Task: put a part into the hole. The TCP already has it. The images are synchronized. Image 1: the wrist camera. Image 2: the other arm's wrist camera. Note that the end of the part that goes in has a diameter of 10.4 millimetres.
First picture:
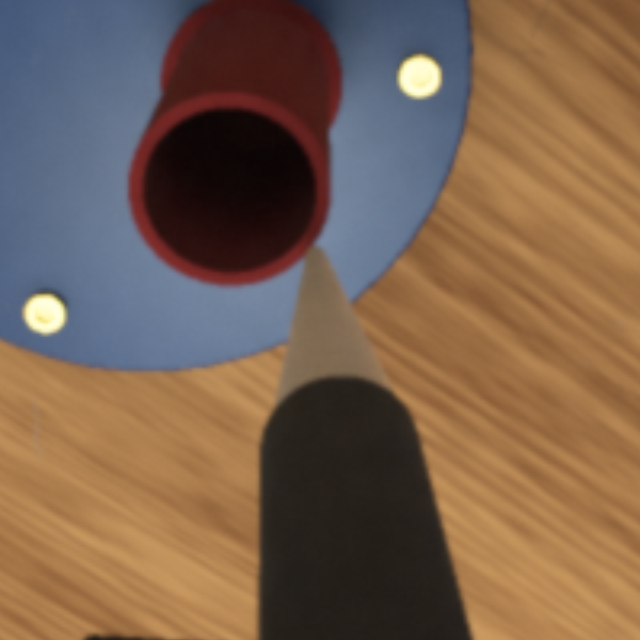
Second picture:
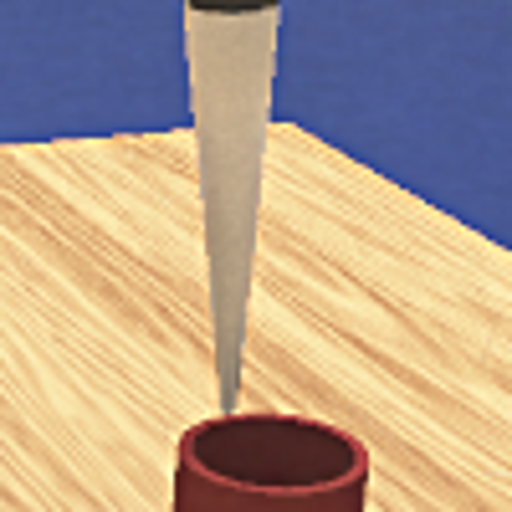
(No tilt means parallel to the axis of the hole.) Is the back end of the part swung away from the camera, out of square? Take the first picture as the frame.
No

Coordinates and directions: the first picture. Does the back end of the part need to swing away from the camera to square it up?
Yes

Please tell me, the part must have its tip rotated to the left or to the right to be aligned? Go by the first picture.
To the right.

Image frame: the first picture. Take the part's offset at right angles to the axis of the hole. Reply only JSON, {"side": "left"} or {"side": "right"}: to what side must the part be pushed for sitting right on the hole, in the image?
{"side": "left"}

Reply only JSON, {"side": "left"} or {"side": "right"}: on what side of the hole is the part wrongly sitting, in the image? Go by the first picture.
{"side": "right"}

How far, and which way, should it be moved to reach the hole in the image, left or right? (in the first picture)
10 mm left

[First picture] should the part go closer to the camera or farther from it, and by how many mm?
closer to the camera, 6 mm

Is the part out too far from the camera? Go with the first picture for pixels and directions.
Yes
